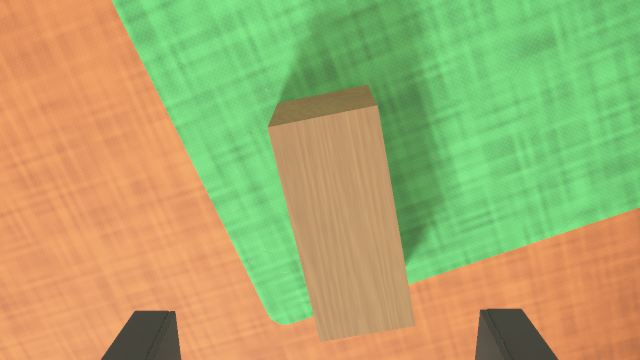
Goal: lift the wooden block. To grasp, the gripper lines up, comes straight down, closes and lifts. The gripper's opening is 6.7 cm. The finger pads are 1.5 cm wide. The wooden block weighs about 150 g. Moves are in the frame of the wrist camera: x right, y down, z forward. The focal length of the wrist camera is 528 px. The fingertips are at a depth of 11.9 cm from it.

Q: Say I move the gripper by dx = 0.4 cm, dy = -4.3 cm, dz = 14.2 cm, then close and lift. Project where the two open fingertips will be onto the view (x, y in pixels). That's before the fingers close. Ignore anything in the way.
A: (264, 165) and (399, 164)

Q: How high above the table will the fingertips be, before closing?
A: 1.4 cm

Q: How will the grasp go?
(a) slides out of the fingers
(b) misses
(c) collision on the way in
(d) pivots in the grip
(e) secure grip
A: e
